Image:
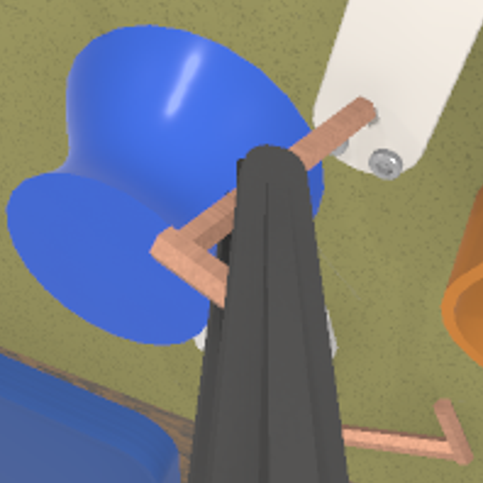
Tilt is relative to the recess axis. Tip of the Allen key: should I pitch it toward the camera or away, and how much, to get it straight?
Toward, 4°

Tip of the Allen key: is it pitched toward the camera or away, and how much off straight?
Away, 4°

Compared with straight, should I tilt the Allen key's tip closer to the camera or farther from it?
Closer to the camera.

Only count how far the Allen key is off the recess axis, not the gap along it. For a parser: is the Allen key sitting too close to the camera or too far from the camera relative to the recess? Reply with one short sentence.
It is too close to the camera.

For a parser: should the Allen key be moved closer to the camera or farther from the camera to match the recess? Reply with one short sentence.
It should be moved farther from the camera.

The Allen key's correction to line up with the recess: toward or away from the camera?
Away

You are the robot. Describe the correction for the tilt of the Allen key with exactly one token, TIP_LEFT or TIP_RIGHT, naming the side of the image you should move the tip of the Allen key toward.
TIP_LEFT
